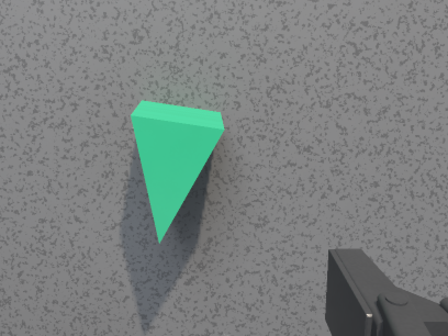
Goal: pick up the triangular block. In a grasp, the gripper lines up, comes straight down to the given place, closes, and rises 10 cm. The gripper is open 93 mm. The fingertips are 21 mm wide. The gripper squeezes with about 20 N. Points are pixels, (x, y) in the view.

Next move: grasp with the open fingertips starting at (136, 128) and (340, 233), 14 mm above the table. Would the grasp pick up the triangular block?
No
